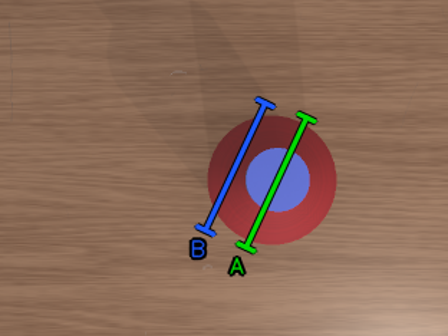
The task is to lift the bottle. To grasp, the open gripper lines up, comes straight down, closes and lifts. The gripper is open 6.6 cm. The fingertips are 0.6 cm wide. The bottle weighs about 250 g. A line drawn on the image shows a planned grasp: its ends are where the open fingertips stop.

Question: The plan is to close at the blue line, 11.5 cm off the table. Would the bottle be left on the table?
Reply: Yes
